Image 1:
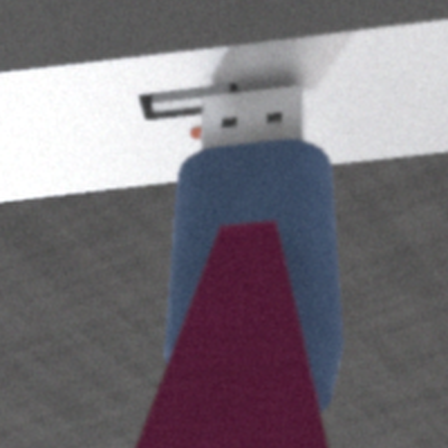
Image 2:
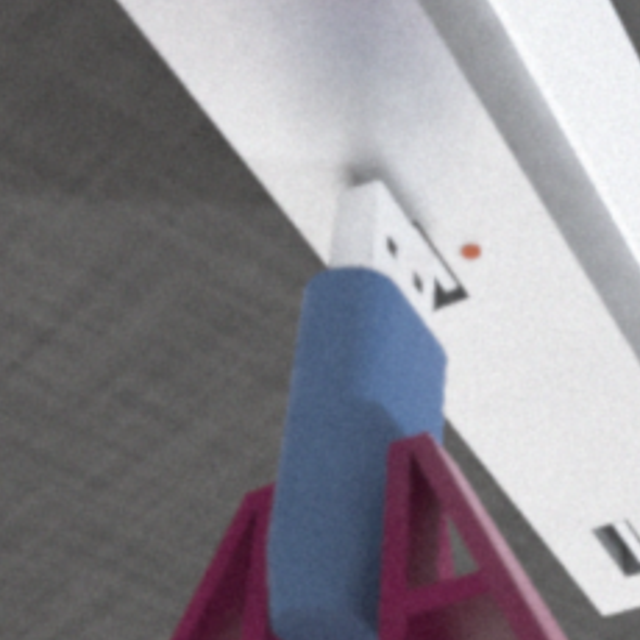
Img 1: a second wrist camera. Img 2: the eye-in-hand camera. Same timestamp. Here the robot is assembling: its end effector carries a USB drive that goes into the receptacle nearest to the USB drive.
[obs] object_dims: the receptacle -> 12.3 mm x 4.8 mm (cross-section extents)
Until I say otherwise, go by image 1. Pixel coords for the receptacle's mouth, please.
(189, 102)
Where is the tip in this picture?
(254, 104)
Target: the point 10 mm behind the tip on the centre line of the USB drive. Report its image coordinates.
(254, 158)
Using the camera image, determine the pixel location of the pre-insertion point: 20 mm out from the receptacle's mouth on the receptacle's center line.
(185, 226)
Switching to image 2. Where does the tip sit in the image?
(387, 226)
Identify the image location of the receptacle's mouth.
(422, 268)
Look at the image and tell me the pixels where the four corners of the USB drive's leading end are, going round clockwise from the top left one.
(336, 191), (379, 177), (437, 260), (395, 272)
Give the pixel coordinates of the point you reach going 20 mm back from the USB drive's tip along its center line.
(370, 395)
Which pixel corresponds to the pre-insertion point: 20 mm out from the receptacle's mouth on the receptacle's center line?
(428, 427)
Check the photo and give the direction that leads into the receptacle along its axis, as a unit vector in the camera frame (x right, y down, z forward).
[0.02, -0.78, 0.63]
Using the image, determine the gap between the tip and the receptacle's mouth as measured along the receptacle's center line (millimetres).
1.5
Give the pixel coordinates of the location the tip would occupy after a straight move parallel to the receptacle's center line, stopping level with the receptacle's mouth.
(387, 215)
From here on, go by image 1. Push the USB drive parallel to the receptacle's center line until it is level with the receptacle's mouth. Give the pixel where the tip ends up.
(254, 96)
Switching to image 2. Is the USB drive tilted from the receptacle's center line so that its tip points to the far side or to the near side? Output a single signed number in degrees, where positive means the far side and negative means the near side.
-2
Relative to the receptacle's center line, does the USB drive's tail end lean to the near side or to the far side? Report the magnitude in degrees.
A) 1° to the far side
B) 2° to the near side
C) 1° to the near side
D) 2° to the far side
D
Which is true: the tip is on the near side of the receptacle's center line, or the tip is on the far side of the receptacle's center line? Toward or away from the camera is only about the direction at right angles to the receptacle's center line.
near side
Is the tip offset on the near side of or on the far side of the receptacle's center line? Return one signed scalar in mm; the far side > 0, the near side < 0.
-7.2
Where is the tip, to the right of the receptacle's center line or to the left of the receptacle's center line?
left
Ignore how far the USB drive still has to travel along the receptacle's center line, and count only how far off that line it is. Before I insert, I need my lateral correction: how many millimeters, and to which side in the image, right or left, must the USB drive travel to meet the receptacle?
3.3 mm, right
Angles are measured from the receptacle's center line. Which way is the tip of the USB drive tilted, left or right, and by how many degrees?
Right, 5 degrees
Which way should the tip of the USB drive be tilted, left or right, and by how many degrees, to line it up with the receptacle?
Left, 5 degrees
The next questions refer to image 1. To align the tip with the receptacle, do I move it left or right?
left
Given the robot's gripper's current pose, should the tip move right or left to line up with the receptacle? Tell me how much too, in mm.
7.9 mm left
